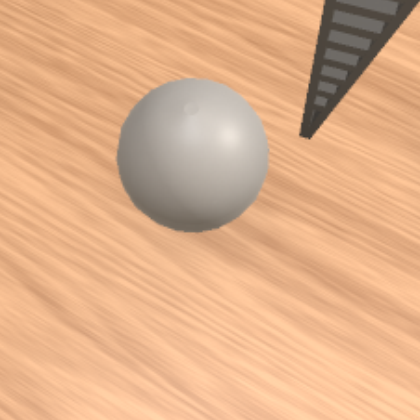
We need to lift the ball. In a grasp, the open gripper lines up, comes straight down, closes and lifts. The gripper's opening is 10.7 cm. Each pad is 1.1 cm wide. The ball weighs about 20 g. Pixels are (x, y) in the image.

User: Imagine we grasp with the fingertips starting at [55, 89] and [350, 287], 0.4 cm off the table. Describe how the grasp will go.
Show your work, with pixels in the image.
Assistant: Way in: clear.
The fingers overlap it by 3.6 cm from their tips.
Width at the pads: 3.9 cm
Once gripped, the pads press on it head-on.
Weight: about 20 g
Center of mass: [192, 156], 0.2 cm horizontally from the middle of where it's gripped
The pads can hold that.
Answer: It's held firmly, and lifts cleanly.
